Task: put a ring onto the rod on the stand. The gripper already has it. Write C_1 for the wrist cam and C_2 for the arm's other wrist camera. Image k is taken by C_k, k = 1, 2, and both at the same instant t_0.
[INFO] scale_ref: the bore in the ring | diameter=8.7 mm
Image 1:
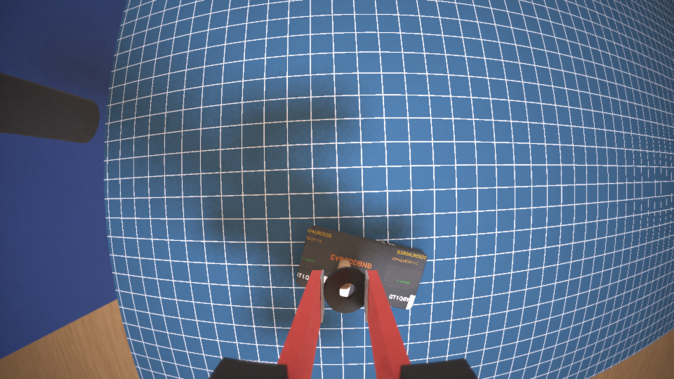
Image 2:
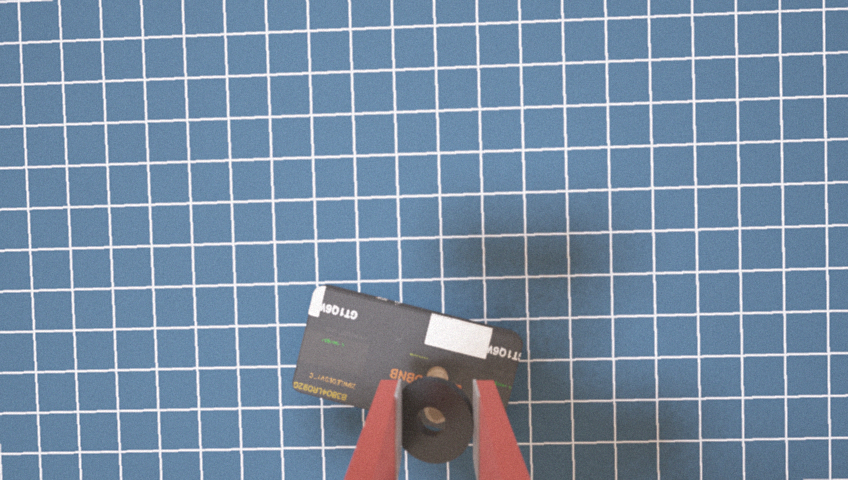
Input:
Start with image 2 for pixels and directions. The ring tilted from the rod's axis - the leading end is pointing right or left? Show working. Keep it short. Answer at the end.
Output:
Leading end at (434, 416)
10 mm back along its center line: (425, 430)
If it were straight, that would be at (434, 430)
The difference has a component of 8.9 px left
At about 3.59 px/mm, that's 8.9 / 3.59 = 2.5 mm
Its back end leans asin(2.5 / 10) = 14° that way, so its leading end points right
Answer: Right
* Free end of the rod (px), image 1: (344, 283)
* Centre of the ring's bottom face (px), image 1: (345, 288)
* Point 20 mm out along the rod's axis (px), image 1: (344, 297)
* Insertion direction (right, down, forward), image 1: [0.03, -0.02, 1.00]
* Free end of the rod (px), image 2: (437, 411)
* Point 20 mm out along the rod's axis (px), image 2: (437, 438)
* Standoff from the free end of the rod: 6.3 mm
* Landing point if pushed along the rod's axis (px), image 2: (434, 409)
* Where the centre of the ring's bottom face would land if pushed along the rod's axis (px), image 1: (345, 285)
